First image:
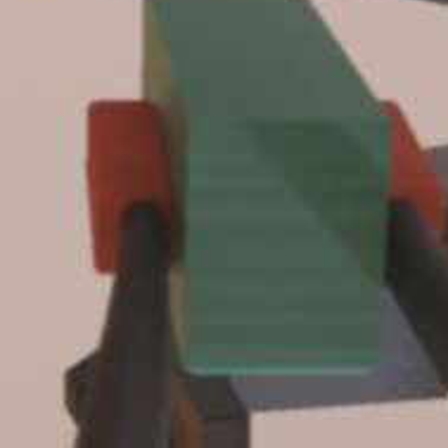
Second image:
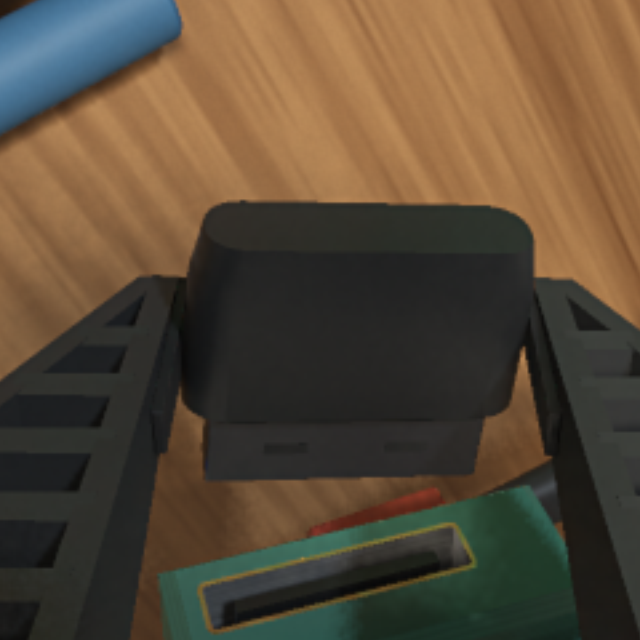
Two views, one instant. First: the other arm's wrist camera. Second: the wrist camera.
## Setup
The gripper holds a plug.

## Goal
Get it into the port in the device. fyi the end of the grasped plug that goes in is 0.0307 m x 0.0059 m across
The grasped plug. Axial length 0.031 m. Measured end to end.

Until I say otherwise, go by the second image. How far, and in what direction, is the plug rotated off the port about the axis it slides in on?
9 degrees clockwise
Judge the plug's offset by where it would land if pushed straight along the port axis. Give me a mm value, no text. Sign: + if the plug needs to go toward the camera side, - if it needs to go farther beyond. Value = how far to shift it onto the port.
4.1
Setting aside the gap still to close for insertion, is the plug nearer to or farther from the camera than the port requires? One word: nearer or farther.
farther
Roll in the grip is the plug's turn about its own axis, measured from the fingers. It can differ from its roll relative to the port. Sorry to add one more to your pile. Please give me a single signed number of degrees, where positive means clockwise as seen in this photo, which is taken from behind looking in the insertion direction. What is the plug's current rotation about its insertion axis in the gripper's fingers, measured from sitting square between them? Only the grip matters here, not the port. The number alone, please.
-9
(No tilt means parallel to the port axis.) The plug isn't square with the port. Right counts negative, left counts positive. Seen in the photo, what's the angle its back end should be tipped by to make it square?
6°
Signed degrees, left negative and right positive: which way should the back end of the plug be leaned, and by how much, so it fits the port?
-6°
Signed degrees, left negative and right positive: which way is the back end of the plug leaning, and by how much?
+6°
